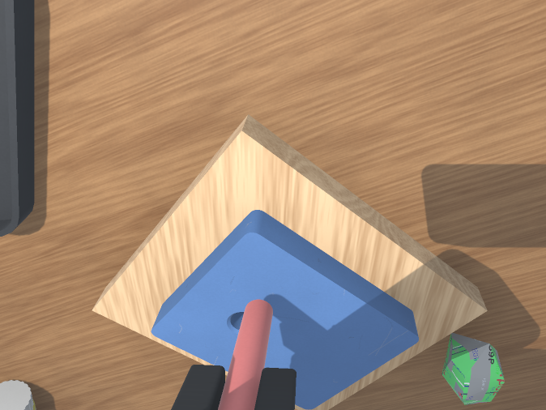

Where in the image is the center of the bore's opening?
[244, 324]
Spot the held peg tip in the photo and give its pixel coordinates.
[259, 310]
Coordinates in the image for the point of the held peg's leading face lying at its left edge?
[247, 308]
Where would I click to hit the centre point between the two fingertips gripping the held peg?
[243, 384]
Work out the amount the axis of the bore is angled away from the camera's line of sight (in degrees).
51
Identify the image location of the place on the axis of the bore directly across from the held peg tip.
[240, 345]
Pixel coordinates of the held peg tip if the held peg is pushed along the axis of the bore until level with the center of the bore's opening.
[262, 289]
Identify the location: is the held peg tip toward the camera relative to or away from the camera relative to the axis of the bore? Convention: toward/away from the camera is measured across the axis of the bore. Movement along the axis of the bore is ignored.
Toward
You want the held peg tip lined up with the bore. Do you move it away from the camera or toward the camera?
Away
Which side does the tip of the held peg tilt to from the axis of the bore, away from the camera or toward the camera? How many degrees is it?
15° away
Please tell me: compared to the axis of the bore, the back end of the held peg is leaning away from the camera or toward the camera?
Toward
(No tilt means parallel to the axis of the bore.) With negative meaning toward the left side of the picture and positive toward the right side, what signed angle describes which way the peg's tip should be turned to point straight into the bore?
-2°
